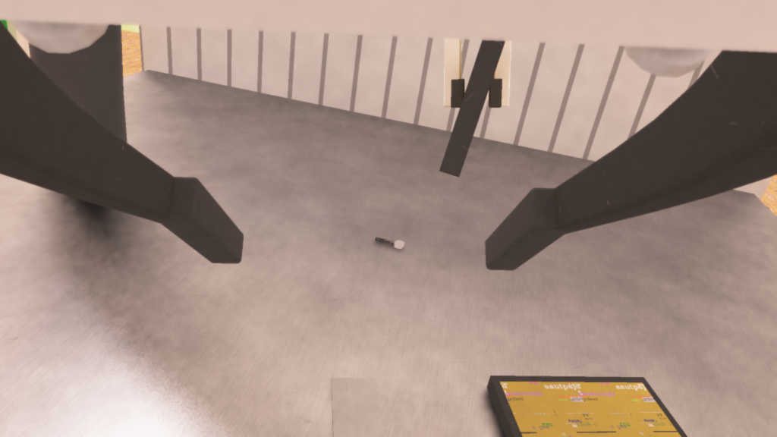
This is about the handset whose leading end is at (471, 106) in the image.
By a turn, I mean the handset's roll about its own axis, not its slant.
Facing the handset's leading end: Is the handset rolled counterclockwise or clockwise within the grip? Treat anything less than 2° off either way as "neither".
clockwise
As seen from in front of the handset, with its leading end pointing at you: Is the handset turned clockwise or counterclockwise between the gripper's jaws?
clockwise
